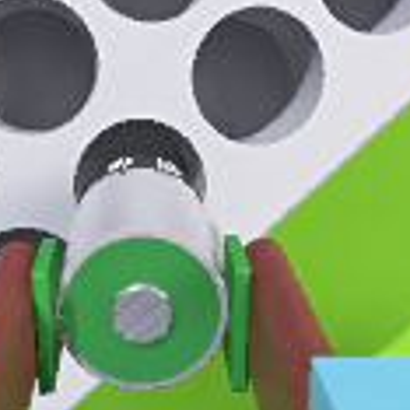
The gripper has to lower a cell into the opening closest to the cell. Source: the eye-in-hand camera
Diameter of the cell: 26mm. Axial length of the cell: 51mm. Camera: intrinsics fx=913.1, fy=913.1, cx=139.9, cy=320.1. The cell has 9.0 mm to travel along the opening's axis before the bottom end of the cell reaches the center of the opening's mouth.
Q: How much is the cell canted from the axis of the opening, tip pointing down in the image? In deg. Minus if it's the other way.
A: -9
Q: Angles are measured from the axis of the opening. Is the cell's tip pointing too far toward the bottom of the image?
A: No
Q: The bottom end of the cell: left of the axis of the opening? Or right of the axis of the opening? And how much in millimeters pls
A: Left, 0.7 mm
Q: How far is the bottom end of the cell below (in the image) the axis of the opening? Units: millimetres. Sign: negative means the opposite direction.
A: 6.0
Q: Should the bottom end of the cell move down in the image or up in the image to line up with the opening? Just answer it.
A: Up
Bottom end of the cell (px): [140, 220]
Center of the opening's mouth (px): [140, 186]
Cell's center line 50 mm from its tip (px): [141, 312]
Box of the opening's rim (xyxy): [73, 118, 206, 252]
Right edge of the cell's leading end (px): [205, 221]
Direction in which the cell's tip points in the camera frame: [0.00, -0.37, 0.93]
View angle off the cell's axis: 16°
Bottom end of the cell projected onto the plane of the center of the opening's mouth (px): [136, 215]
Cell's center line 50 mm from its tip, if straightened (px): [166, 262]
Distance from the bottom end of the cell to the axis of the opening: 6.0 mm
